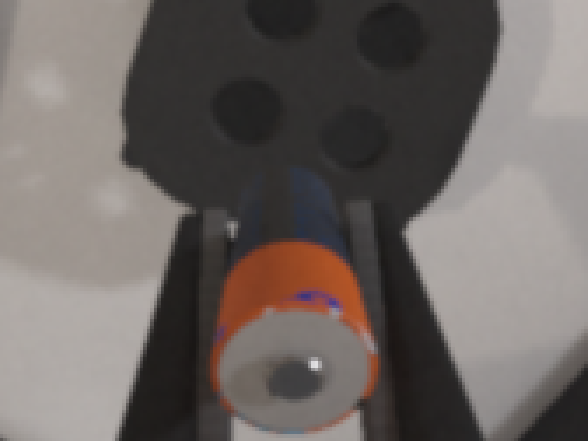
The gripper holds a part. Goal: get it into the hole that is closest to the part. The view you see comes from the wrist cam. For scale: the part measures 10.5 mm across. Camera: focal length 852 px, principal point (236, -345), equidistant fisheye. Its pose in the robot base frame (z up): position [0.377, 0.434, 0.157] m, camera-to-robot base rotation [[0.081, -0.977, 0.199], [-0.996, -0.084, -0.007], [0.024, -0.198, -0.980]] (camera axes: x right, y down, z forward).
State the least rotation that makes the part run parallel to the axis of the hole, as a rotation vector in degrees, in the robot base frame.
[5, -10, 0]
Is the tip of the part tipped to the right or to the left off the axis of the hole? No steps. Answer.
right
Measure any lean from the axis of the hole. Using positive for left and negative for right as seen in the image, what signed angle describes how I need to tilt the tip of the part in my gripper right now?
2.4°
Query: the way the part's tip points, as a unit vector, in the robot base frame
[-0.18, -0.08, -0.98]
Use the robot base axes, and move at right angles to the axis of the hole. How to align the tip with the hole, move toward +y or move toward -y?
+y
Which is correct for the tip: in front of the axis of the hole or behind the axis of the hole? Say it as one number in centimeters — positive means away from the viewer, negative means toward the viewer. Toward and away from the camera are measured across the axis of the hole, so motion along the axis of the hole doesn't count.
-0.20
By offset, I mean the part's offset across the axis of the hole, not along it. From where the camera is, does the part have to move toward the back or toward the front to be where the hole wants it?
back
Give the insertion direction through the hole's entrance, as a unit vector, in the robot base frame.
[0.00, 0.00, -1.00]
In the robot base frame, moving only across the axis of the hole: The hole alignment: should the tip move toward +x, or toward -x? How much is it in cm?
-x, 0.26 cm
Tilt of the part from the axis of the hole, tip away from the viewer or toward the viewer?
away
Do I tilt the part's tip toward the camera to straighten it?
Yes.
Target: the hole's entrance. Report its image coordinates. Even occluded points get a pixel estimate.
(247, 112)
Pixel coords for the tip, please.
(286, 207)
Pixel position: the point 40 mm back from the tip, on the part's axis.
(293, 348)
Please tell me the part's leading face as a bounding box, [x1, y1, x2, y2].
[241, 166, 332, 248]
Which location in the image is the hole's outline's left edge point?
(212, 116)
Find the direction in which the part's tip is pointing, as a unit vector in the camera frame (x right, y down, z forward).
[0.04, 0.37, 0.93]
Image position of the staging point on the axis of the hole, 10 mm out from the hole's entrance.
(249, 133)
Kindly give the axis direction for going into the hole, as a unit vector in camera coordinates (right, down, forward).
[-0.02, 0.20, 0.98]
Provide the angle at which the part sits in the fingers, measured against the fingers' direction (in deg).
43.4°
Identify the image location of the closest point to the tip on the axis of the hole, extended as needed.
(260, 226)
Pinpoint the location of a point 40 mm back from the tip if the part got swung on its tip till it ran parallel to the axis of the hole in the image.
(330, 428)
